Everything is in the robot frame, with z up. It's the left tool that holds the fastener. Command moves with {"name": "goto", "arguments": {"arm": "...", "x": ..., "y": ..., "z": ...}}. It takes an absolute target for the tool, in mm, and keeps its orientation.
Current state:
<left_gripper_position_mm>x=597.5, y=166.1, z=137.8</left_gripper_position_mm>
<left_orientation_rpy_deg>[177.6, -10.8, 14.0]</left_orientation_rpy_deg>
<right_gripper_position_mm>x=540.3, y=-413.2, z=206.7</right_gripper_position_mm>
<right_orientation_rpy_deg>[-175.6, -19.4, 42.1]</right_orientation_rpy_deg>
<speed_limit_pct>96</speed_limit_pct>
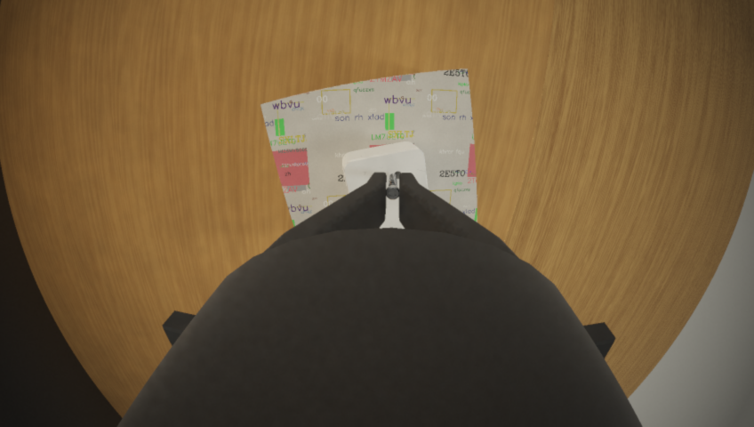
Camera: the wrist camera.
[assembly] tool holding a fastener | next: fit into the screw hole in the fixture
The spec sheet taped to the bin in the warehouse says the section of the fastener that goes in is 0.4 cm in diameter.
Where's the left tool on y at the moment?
166.1
